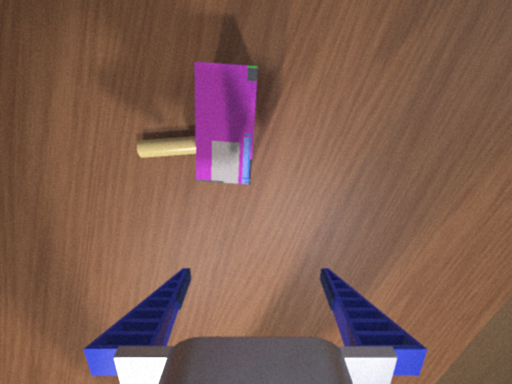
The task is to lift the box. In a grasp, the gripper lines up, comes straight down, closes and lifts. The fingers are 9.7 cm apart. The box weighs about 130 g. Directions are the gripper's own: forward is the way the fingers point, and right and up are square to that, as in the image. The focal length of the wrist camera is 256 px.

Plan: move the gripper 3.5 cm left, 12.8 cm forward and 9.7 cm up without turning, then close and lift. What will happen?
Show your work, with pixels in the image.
Open fingertips: (179, 125) and (268, 125)
Their height above the table: 4.3 cm
Way in: clear.
The fingers overlap it by 4.7 cm from their tips.
Width at the pads: 5.3 cm
Once gripped, the pads press on it head-on.
Weight: about 130 g
Center of mass: (229, 123), 0.3 cm horizontally from the middle of where it's gripped
The pads can hold that.
Answer: It's held firmly, and lifts cleanly.

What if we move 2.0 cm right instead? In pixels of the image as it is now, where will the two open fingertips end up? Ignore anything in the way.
(218, 273) and (347, 273)

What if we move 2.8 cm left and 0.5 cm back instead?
(151, 277) and (283, 277)

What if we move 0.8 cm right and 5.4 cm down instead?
(206, 328) and (323, 328)

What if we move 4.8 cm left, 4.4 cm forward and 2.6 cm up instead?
(145, 216) and (256, 216)
